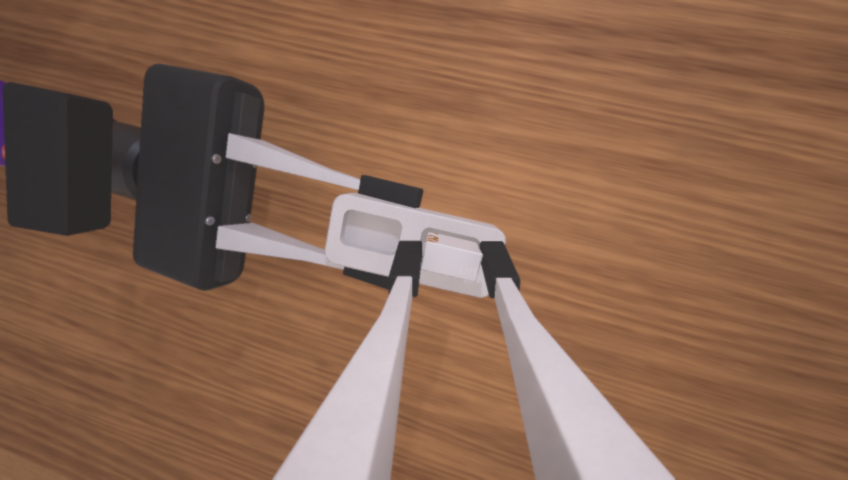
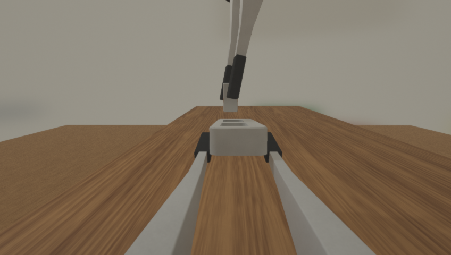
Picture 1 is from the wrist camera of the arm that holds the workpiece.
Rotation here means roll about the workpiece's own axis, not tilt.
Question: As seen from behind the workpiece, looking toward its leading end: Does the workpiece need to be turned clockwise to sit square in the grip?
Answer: No
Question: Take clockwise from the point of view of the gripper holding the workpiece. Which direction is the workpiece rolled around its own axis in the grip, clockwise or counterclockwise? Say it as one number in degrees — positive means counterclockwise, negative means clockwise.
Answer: -12.7
